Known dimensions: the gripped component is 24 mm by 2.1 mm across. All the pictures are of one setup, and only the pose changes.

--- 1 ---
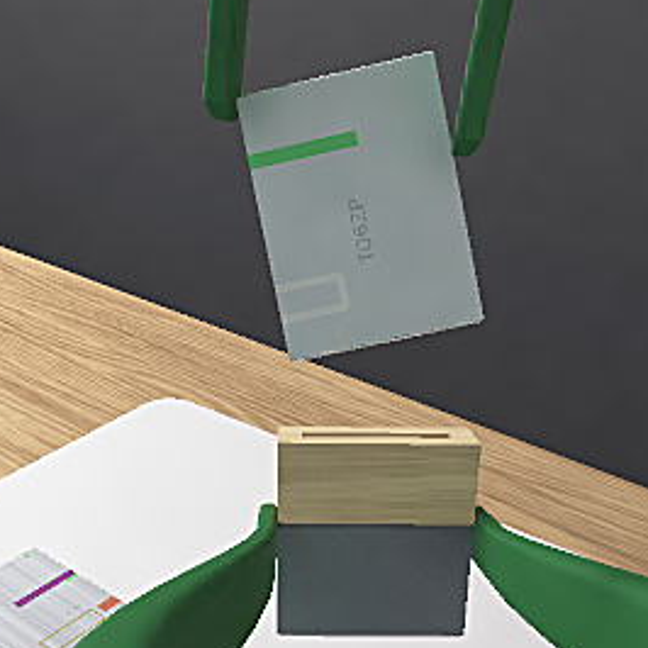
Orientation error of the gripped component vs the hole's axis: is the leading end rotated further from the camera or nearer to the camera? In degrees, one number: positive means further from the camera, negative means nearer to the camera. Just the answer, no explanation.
-14.6

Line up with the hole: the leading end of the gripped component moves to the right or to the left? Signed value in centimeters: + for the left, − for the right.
0.1

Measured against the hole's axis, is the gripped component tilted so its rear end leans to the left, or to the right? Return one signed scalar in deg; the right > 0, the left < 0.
-14.0

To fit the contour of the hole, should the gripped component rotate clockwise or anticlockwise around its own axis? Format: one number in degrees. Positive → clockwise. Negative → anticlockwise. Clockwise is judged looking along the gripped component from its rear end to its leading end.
-1.3

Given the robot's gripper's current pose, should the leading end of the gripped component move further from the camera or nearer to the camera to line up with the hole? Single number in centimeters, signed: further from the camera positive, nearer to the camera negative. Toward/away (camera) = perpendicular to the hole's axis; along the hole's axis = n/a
3.3

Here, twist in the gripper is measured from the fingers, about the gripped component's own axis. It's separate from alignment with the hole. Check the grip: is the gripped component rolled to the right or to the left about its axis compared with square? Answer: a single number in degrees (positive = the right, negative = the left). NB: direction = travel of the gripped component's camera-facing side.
1.9

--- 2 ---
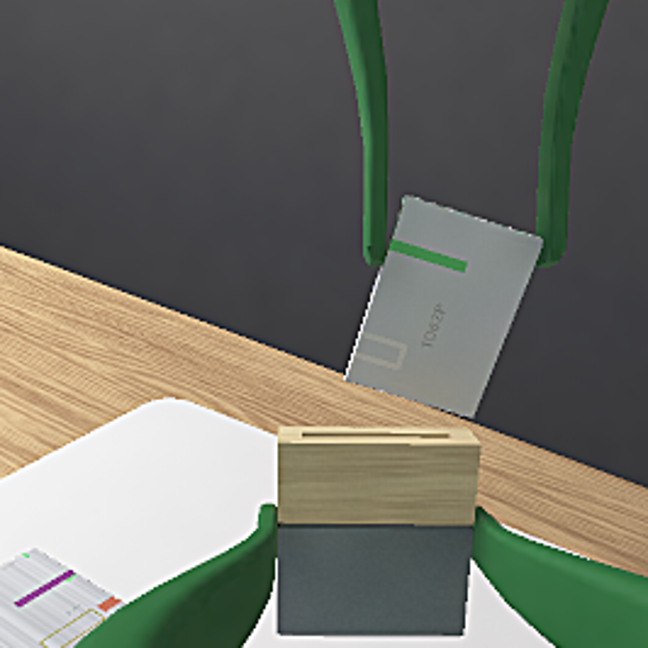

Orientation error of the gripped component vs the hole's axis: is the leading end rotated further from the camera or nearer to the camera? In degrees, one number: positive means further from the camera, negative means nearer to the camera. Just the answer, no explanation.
3.1

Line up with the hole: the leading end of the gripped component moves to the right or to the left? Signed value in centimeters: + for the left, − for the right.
0.5

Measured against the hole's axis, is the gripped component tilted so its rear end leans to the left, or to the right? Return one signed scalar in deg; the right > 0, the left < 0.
16.3

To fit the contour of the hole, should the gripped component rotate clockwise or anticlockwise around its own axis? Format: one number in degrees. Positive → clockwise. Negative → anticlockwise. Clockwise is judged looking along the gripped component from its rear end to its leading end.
0.0

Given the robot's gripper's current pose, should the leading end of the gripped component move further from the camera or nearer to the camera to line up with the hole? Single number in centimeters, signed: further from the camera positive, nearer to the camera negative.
-1.3

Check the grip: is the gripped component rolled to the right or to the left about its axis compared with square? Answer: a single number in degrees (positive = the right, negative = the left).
-0.7
